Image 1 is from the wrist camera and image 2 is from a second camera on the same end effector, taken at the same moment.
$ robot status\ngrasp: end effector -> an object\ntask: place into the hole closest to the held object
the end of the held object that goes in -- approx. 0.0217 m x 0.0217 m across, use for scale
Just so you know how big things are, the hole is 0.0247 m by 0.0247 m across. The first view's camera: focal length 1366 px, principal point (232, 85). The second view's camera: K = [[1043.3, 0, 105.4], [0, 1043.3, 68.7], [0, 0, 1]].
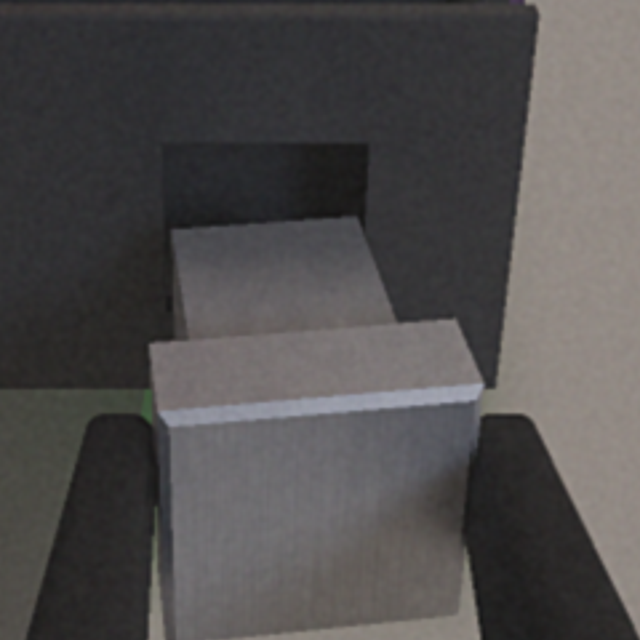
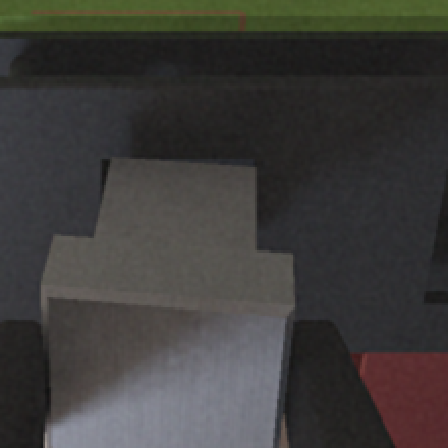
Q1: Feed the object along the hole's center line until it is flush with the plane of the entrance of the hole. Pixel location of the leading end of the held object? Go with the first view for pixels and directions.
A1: (262, 265)
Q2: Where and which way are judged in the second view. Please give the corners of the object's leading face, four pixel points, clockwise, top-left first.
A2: (114, 158), (252, 167), (244, 277), (114, 266)
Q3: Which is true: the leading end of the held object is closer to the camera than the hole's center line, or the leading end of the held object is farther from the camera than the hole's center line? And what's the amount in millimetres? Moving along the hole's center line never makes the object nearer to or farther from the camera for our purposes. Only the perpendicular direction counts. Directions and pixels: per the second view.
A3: closer, 5.3 mm
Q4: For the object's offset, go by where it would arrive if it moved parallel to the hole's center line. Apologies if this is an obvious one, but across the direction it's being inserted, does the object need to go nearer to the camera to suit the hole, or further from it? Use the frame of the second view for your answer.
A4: further
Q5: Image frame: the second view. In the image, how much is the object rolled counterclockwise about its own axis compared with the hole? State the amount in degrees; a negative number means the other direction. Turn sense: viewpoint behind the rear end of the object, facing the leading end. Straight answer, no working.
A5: 0
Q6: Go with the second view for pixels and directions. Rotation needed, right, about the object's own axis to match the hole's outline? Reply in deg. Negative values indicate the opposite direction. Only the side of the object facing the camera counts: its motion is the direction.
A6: 0
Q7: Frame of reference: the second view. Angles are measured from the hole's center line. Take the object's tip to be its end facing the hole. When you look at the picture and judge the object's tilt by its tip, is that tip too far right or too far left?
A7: The tip is too far right.
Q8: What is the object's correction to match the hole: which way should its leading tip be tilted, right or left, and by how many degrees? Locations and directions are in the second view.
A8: Left, 7 degrees
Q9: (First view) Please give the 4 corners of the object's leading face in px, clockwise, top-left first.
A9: (175, 230), (352, 218), (345, 359), (178, 373)
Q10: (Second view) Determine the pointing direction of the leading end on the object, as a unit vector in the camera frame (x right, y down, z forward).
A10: [0.13, -0.47, 0.87]
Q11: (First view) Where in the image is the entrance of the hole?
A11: (264, 230)
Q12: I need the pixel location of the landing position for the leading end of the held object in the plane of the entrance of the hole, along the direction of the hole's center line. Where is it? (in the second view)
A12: (178, 195)
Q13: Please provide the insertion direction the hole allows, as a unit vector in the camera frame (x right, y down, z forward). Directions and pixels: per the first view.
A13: [0.00, -0.47, 0.88]
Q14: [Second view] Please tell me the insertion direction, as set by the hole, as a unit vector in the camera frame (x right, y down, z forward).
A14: [0.00, -0.47, 0.88]
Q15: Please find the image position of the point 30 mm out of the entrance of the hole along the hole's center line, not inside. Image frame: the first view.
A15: (270, 394)
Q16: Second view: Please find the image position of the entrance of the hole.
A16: (176, 221)
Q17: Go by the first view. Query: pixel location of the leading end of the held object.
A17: (263, 297)
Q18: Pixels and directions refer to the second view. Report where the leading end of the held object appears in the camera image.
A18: (180, 218)
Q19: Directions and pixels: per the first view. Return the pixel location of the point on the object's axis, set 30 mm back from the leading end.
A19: (307, 476)
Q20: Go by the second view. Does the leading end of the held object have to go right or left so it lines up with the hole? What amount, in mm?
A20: left, 0.7 mm
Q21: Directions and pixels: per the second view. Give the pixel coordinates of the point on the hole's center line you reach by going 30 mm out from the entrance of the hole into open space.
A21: (189, 351)
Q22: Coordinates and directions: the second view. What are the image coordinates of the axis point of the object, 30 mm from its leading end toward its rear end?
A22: (166, 355)
